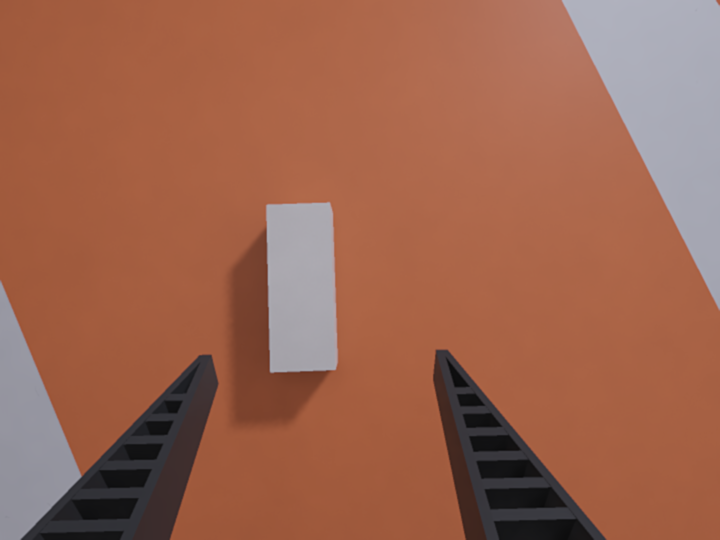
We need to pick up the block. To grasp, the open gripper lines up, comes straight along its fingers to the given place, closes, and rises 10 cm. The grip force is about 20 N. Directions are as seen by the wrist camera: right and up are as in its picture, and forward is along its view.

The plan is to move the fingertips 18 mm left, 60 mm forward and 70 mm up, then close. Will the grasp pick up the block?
No

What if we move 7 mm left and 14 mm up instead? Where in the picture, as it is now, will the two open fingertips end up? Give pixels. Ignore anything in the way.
[194, 326] and [413, 321]

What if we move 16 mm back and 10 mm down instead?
[196, 418] and [443, 413]
